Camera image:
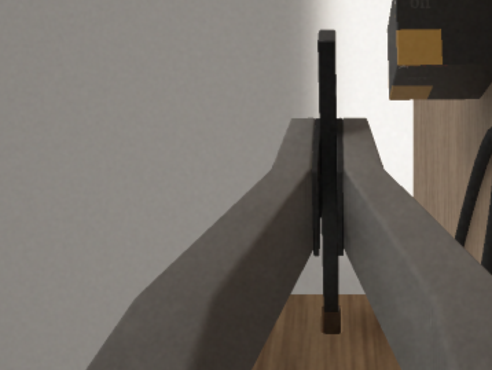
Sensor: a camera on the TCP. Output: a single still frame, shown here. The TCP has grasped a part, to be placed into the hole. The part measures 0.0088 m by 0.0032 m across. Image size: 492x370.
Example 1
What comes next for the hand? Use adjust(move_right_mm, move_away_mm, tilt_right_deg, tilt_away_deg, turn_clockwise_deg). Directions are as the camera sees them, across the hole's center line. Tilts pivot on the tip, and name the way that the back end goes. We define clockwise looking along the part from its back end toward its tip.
adjust(0.0, 0.1, 0, 0, 0)
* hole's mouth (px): [331, 319]
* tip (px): [331, 300]
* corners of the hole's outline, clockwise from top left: [323, 306], [340, 306], [340, 332], [322, 332]
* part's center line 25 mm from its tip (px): [329, 196]
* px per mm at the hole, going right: 4.6
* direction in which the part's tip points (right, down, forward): [0.03, 0.93, 0.37]

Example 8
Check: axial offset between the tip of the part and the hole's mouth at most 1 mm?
no
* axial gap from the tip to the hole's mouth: 5 mm
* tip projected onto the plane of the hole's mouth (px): [331, 319]
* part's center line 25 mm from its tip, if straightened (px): [329, 196]
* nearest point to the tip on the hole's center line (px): [331, 300]
